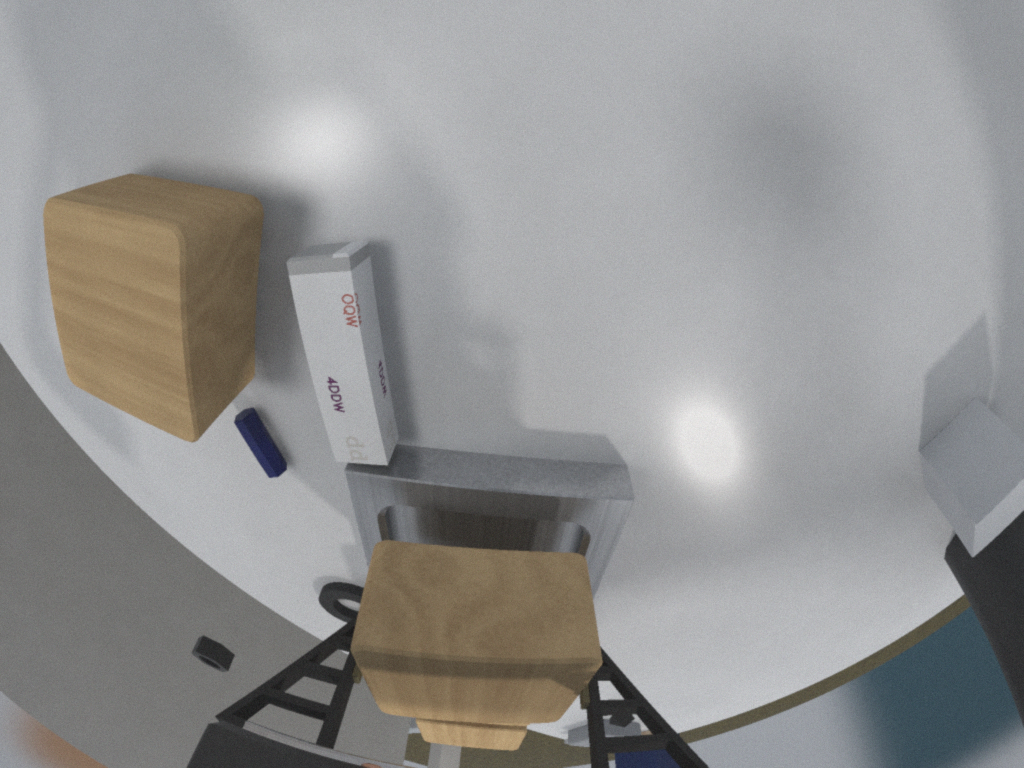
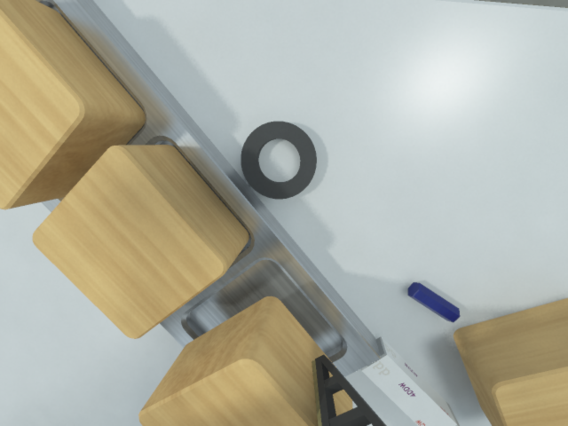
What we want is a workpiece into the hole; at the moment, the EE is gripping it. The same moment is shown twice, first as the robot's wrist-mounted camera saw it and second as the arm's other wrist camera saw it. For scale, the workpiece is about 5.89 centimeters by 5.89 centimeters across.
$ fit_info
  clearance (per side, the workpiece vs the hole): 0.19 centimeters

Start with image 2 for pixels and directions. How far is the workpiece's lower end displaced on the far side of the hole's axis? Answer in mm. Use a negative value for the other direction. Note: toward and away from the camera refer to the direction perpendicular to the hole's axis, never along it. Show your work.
Image 2: leading end at (264, 366), hole at (261, 334)
Image 1: leading end at (476, 601), hole at (480, 576)
Let g be the gap along the axis, d the offset away from image 2's camera, and s the offset to the right in image 2
s ≈ 5.6 mm
In image 2 it looks 12.2 mm out along the axis: 0.67 g + 0.74 d - 0.02 s = 12.2
In image 1 it looks 8.0 mm out along the axis: 0.84 g - 0.34 d - 0.43 s = 8.0
Solving: g = 14.0 mm, d = 4.0 mm
Answer: 4.0
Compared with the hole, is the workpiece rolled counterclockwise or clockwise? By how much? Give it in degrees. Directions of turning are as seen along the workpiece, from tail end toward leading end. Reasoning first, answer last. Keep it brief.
Across its leading end, its midline runs from (225, 322) to (301, 408)
Matched to the hole, that would run from (224, 323) to (303, 407)
So it's rolled about 2° clockwise
Answer: 2 degrees clockwise
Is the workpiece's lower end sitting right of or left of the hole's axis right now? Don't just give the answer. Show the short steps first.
Leading end at (264, 366), hole at (261, 334)
Gap along the axis ≈ 14.0 mm
Pushed straight in, it lands at (270, 344)
Its miss has a component of 10.9 px right
Scale that way ≈ 1.95 px/mm
Offset = 10.9 / 1.95 = 5.6 mm
Answer: right
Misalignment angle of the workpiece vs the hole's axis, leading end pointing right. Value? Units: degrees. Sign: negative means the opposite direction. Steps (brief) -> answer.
Leading end at (264, 366)
20 mm back along its center line: (252, 410)
If it were straight, that would be at (254, 409)
The difference has a component of 1.8 px left
At about 2.57 px/mm, that's 1.8 / 2.57 = 0.7 mm
Its tail end leans asin(0.7 / 20) = 2° that way, so its leading end points right
Answer: 2
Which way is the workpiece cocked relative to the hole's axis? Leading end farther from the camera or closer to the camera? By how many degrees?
3 degrees closer
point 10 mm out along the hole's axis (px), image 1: (477, 600)
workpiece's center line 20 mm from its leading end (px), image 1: (474, 657)
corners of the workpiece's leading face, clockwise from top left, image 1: (376, 538), (585, 552), (550, 640), (395, 630)
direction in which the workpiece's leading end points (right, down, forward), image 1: [-0.02, -0.52, 0.85]
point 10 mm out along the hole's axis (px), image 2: (256, 349)
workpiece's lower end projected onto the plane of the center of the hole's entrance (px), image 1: (480, 565)
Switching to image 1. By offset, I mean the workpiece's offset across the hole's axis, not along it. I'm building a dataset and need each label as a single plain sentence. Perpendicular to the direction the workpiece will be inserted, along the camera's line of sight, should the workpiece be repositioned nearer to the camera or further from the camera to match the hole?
It should be repositioned further from the camera.
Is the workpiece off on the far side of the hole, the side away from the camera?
No
